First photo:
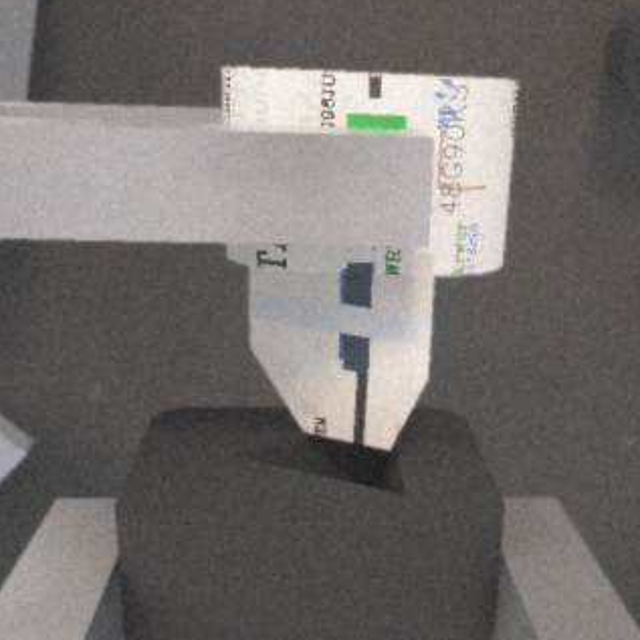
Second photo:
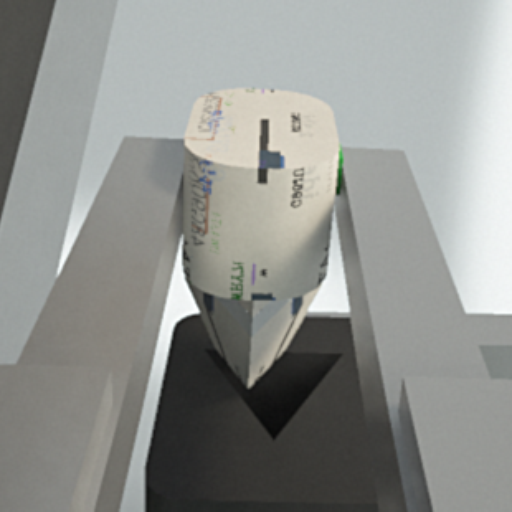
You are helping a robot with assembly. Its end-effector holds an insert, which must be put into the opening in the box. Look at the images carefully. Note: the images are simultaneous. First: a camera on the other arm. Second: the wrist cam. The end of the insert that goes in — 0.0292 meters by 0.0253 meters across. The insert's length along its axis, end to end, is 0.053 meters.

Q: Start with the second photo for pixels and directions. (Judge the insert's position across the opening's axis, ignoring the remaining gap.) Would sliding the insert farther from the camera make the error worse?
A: Yes
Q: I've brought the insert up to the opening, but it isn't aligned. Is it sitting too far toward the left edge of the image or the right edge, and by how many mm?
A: The left edge, 5.2 mm
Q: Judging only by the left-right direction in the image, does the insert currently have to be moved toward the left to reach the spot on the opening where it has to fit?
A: No
